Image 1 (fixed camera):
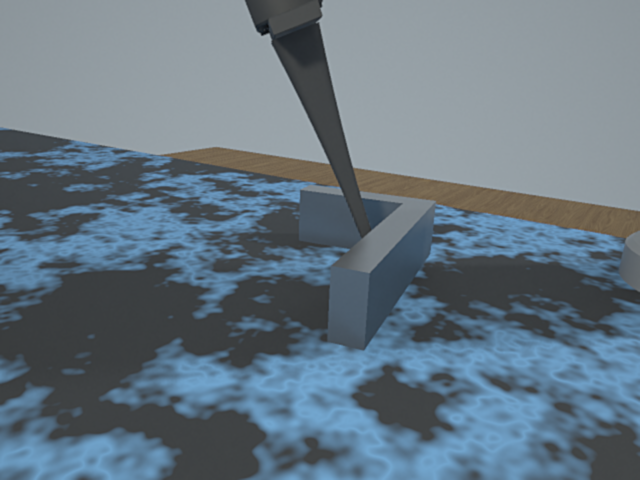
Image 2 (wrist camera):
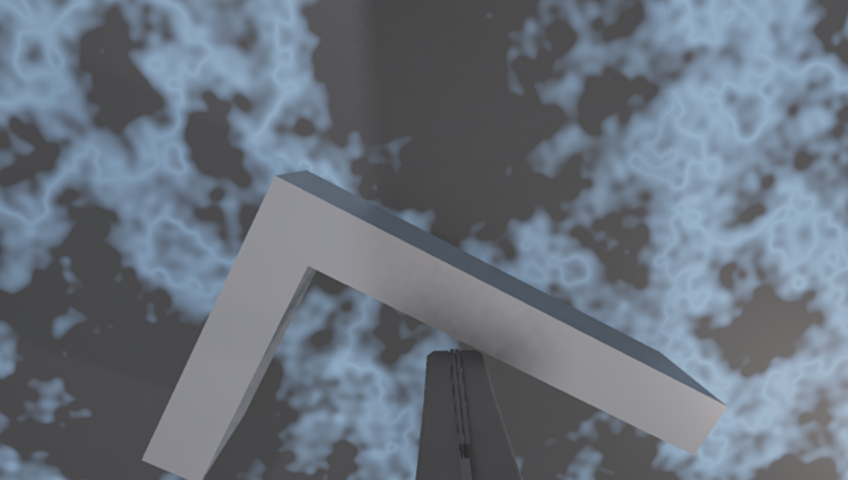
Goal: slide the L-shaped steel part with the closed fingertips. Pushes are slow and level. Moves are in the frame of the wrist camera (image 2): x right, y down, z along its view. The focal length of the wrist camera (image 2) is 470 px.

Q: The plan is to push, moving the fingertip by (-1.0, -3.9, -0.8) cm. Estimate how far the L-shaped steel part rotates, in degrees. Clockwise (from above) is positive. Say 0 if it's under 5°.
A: -29
